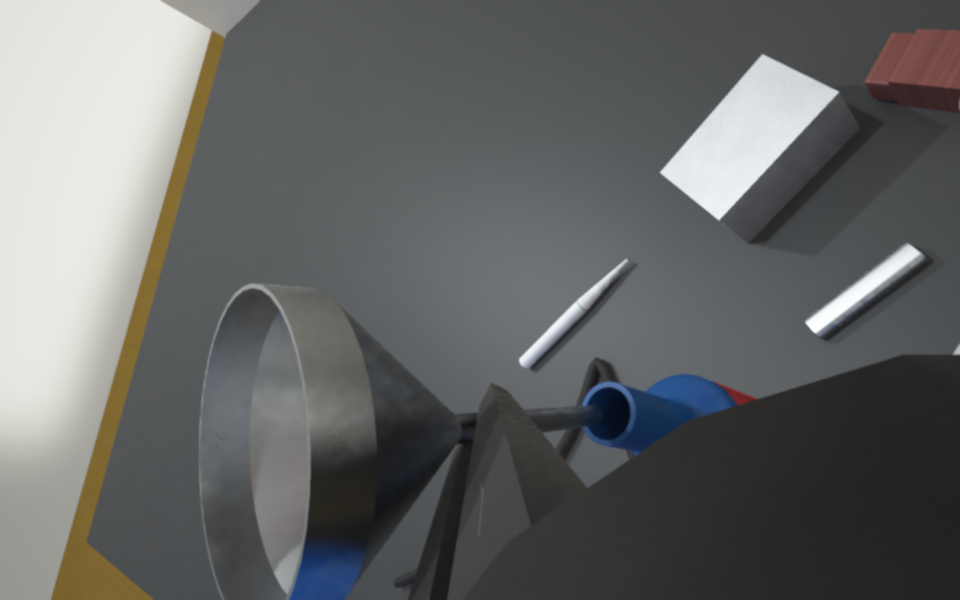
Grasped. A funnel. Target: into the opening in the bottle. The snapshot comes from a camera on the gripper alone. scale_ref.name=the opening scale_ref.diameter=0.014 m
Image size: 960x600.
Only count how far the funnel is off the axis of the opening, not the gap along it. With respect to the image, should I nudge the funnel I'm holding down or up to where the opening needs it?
up
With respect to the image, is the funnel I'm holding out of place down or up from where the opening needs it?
down
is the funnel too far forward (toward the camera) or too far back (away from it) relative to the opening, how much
too far back, 3 mm
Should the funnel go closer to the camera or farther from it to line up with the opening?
Closer
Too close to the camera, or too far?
Too far.
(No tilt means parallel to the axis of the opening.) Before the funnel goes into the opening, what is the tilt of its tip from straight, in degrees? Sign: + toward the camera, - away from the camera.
+4.4°
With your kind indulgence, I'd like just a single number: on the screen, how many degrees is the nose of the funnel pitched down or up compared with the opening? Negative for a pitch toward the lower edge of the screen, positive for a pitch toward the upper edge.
+12.3°
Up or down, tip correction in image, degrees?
Down 12.3°
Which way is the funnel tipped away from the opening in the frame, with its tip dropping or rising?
rising
